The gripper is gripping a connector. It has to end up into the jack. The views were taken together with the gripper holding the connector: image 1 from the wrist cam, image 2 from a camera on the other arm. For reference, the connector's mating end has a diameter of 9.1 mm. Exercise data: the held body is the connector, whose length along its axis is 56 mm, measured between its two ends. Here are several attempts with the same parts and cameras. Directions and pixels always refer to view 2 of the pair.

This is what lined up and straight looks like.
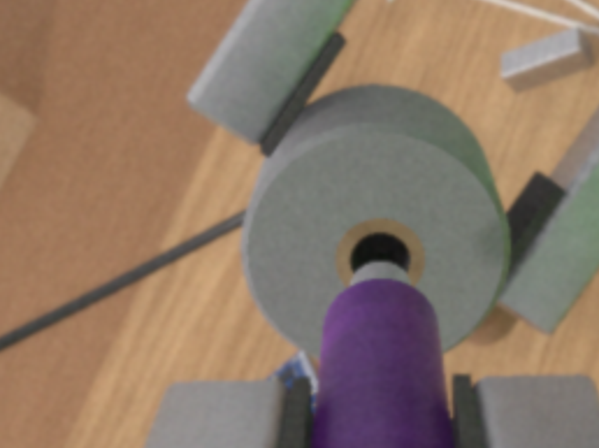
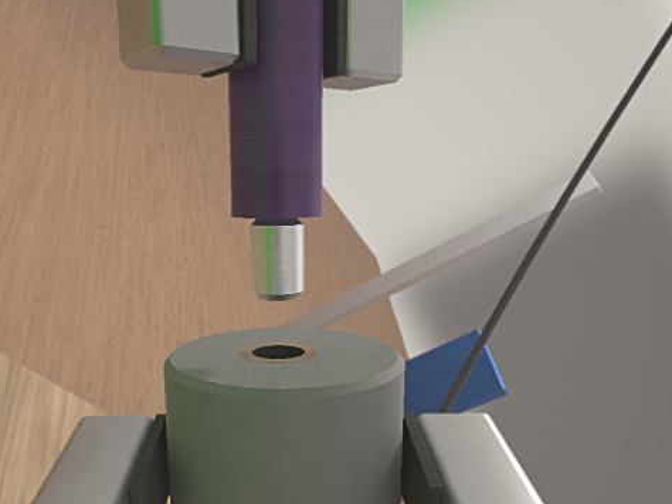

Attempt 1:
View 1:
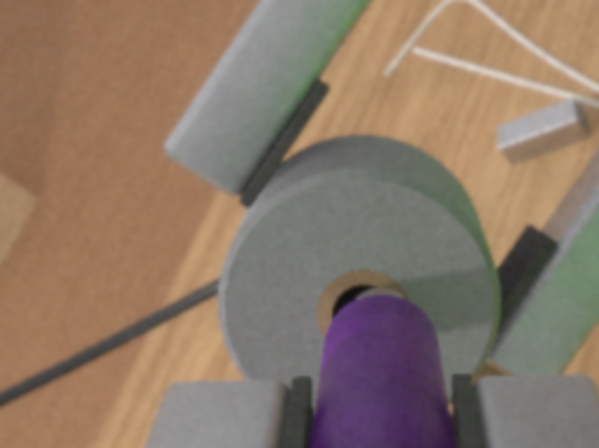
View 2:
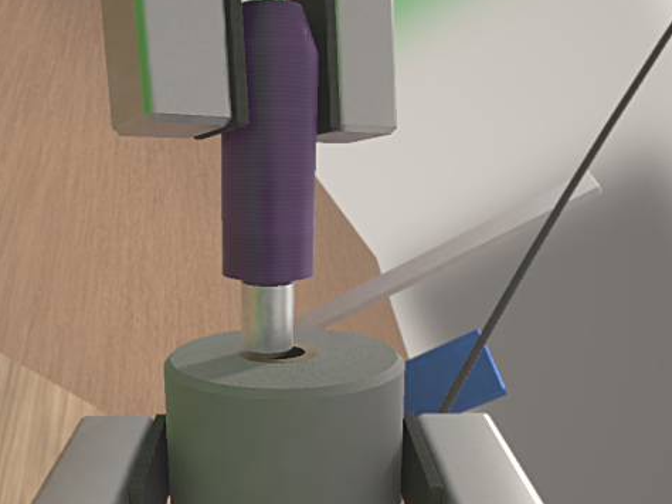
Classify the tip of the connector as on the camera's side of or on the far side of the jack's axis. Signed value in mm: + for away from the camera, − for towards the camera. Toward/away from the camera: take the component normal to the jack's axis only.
-1.5

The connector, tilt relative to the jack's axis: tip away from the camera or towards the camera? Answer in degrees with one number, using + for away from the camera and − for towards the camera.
+2

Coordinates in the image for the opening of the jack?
(278, 352)

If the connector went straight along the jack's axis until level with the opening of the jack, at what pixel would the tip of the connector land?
(266, 354)

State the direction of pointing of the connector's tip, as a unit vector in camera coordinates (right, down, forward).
[-0.01, 0.97, 0.22]

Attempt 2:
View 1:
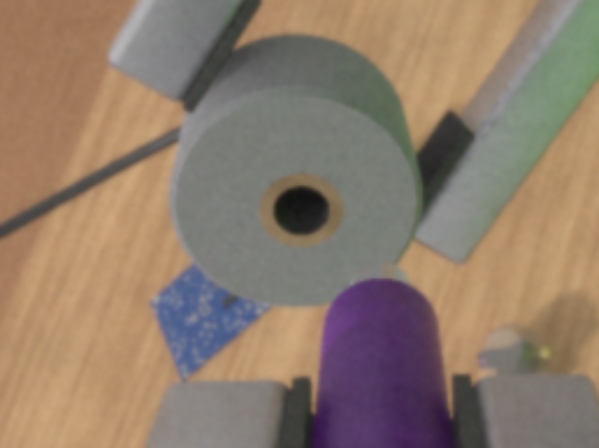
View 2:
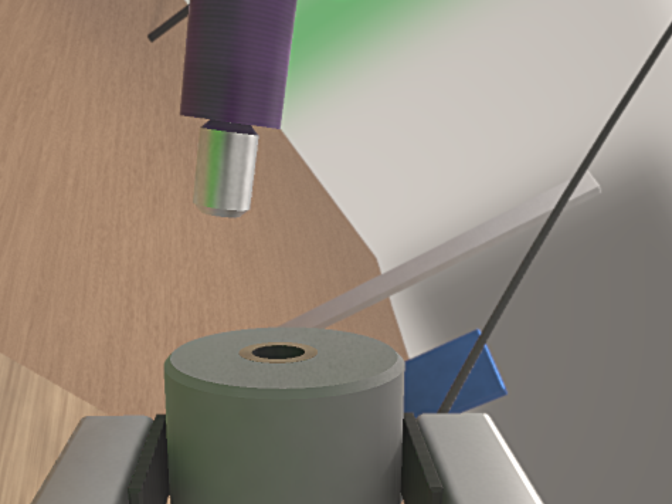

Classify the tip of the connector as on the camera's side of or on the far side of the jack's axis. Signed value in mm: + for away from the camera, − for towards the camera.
-6.4

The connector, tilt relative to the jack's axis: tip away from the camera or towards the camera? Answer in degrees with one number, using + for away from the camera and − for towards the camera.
+5

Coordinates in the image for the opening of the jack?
(278, 352)

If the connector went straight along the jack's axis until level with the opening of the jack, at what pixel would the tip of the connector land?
(224, 363)

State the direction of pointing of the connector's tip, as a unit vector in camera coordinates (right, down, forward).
[-0.13, 0.95, 0.27]

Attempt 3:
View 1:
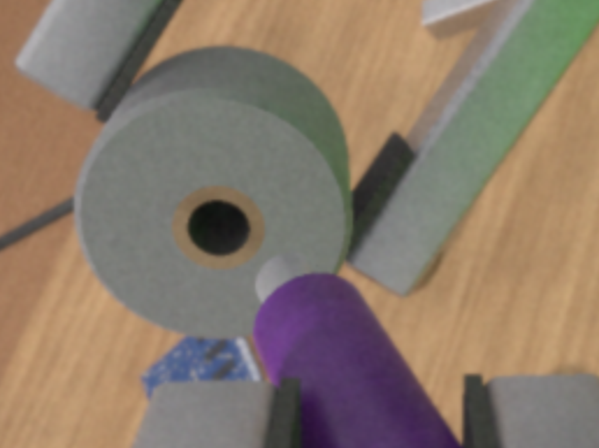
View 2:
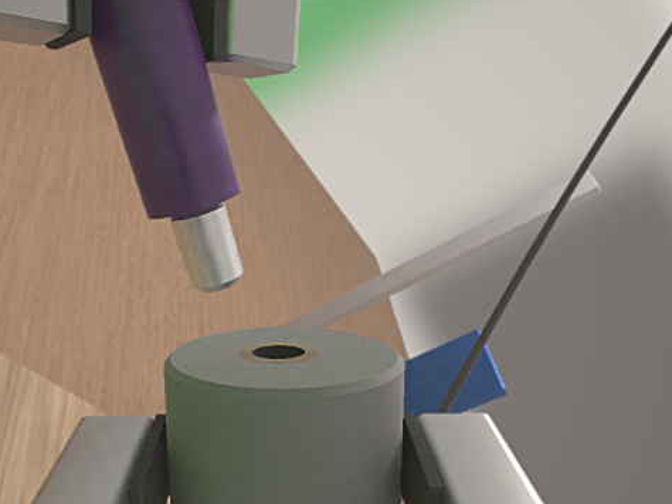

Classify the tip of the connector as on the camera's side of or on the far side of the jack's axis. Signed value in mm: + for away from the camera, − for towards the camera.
-3.7

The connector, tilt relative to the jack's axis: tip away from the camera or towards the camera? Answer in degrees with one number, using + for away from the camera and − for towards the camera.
+8

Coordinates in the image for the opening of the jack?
(278, 352)

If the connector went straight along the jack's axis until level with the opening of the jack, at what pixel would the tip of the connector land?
(221, 359)

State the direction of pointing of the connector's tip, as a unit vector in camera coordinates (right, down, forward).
[0.25, 0.91, 0.32]

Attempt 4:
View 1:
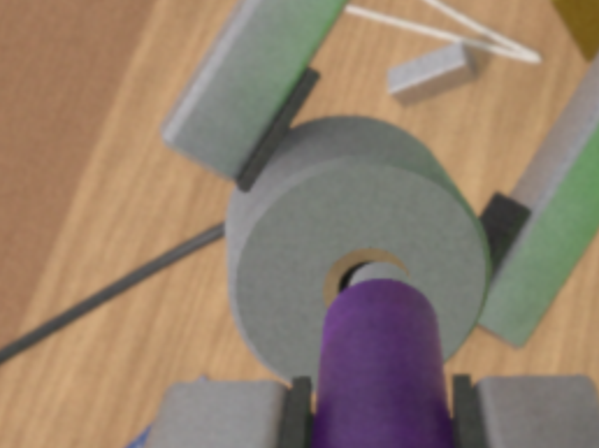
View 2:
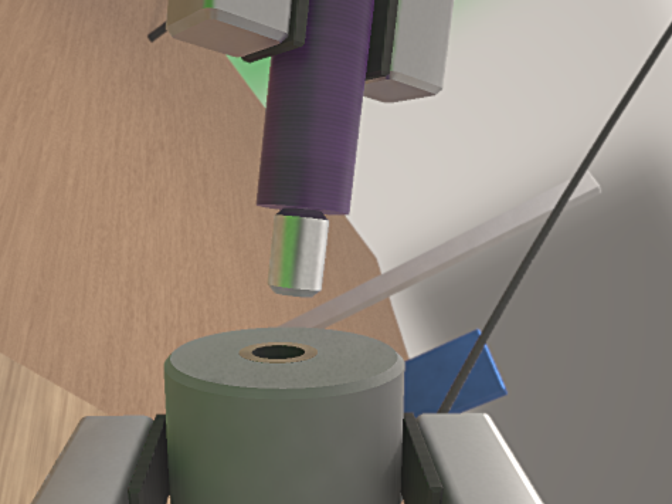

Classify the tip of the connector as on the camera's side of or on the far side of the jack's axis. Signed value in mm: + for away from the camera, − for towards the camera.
-4.5

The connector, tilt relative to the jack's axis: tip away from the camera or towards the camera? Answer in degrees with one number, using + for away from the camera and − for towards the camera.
-5

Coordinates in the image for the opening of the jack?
(278, 352)

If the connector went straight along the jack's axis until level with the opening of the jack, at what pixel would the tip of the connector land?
(293, 359)

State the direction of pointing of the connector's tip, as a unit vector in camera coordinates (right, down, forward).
[-0.10, 0.99, 0.10]

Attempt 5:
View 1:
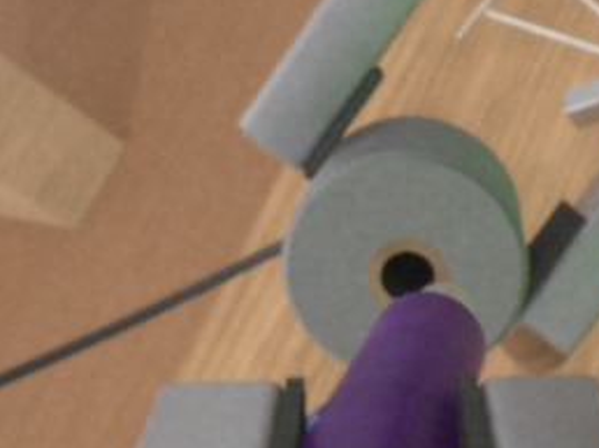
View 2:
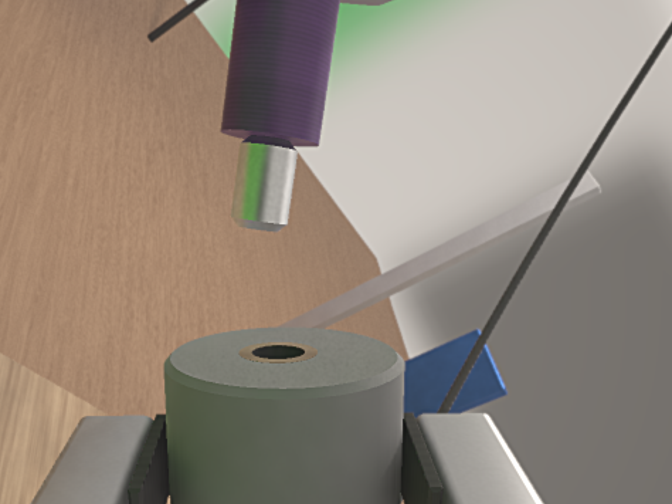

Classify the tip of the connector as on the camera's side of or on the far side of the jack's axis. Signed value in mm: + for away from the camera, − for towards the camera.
-7.2

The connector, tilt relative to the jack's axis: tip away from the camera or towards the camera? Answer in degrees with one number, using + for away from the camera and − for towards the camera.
-2

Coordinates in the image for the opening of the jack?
(278, 352)

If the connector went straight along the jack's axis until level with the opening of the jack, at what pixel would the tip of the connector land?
(259, 363)

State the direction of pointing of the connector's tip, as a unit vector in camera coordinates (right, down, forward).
[-0.14, 0.98, 0.16]
